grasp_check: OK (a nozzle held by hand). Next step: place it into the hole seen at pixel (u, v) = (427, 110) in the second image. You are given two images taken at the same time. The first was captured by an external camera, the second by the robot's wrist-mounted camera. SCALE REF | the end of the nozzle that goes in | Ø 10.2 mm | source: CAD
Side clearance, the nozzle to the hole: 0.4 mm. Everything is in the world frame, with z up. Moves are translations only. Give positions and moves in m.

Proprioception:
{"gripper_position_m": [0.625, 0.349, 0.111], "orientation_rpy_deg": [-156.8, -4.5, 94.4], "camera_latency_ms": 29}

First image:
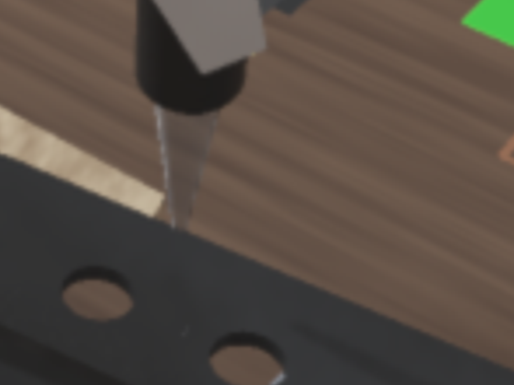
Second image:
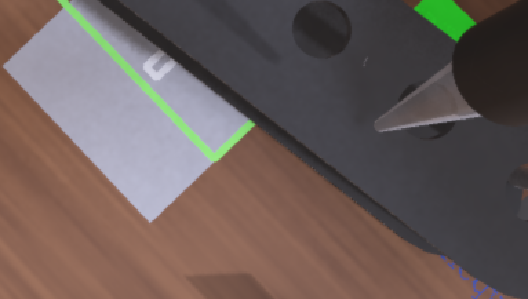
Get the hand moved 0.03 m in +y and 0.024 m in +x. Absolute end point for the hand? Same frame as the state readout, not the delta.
[0.649, 0.379, 0.111]
